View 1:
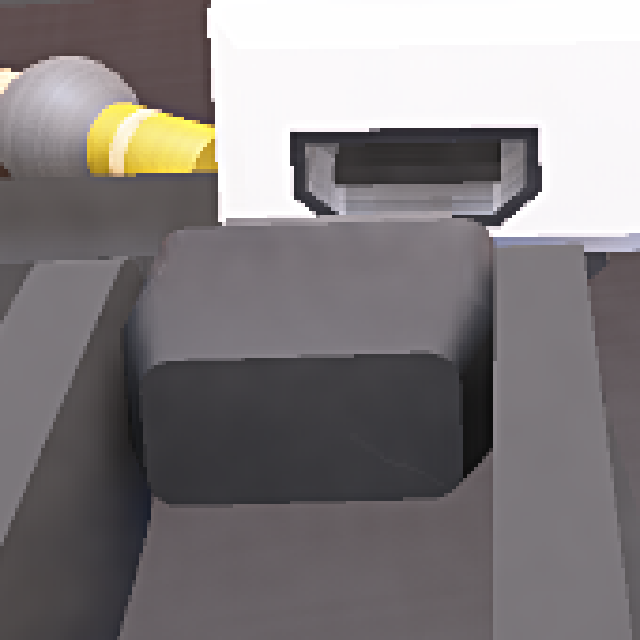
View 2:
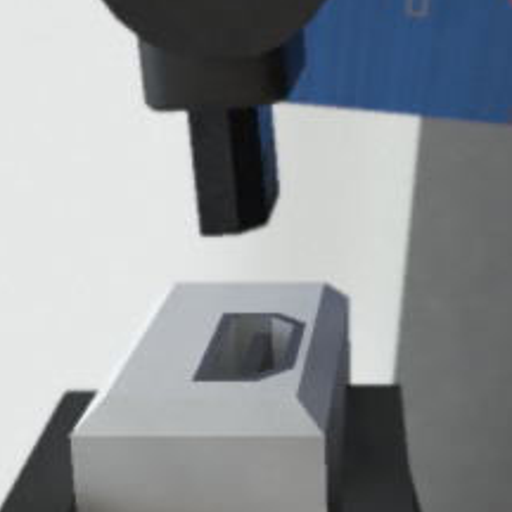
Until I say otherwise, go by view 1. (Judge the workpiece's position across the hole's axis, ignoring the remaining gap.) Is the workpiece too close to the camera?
No.
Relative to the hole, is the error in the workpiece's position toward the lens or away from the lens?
Away from the lens
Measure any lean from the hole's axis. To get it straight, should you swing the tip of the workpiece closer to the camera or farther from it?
closer
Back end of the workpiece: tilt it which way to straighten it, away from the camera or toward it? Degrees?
Away from the camera, 3°
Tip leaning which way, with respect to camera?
Away from the camera.
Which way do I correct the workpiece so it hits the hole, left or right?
right
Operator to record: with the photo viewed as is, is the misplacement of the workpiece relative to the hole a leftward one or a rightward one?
Leftward
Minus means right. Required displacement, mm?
-4.2 mm
